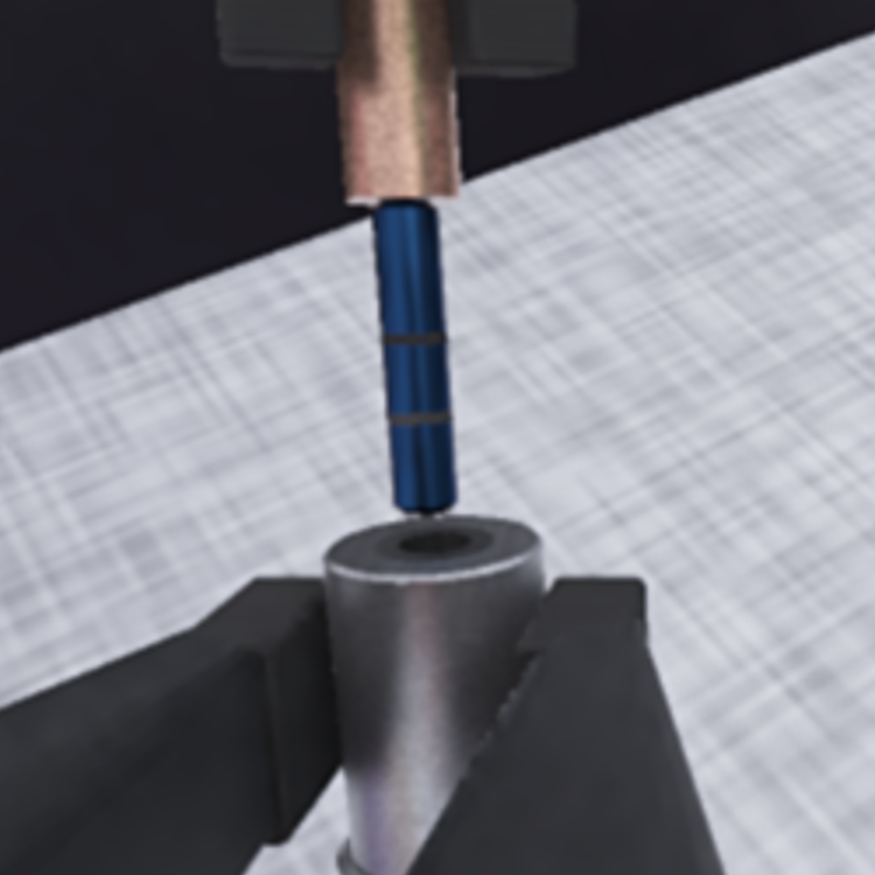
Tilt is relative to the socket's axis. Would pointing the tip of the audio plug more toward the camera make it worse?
Yes
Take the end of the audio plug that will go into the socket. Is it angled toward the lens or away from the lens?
Toward the lens
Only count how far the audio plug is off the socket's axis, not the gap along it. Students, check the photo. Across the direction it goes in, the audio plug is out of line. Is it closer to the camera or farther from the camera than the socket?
Farther
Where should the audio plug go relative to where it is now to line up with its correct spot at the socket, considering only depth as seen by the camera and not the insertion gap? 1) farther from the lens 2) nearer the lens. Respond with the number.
2
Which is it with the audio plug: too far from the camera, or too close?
Too far from the camera, 3.2 mm.
